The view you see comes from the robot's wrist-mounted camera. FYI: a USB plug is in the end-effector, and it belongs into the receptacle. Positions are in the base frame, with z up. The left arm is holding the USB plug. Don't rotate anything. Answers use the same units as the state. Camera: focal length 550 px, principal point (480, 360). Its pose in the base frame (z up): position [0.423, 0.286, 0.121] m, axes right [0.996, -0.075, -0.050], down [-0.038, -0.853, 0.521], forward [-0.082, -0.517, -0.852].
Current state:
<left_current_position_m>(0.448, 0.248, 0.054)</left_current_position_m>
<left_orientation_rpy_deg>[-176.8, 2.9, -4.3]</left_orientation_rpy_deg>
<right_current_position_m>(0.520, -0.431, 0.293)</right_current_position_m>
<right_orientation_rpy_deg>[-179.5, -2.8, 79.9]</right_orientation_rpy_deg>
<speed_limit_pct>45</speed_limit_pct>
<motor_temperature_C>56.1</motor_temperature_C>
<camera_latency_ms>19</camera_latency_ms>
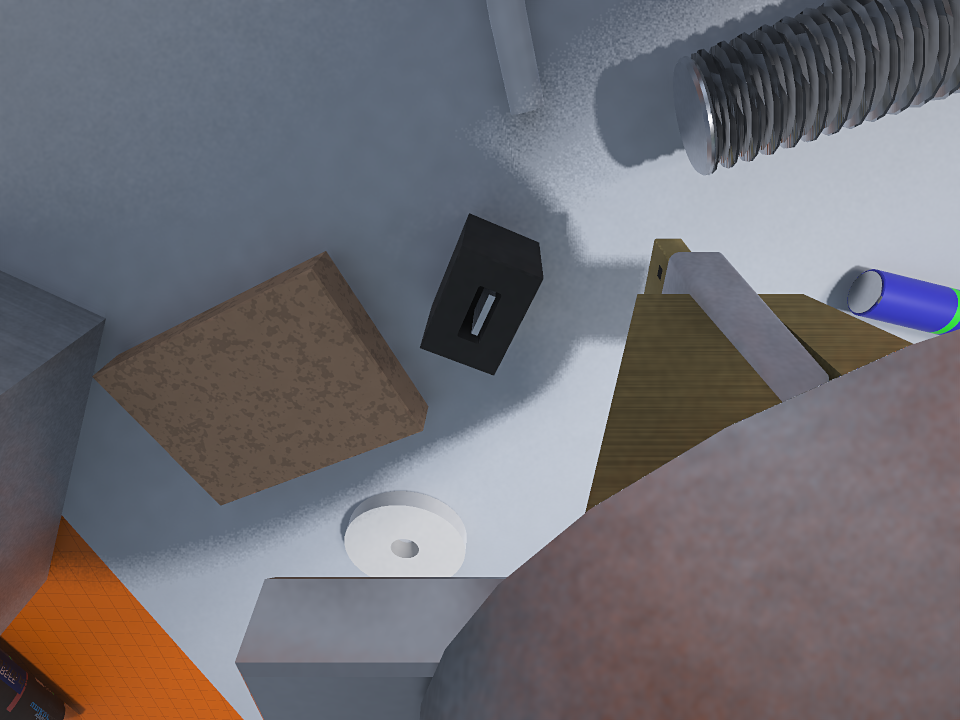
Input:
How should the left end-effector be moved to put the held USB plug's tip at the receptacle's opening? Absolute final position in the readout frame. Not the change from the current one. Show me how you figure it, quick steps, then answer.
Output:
Now at (0.448, 0.248, 0.054)
Move by (-0.032, -0.012, -0.011)
x: 0.448 - 0.032 = 0.416
y: 0.248 - 0.012 = 0.236
z: 0.054 - 0.011 = 0.043
So: (0.416, 0.236, 0.043)

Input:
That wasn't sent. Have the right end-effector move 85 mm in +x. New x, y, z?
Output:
(0.605, -0.431, 0.293)
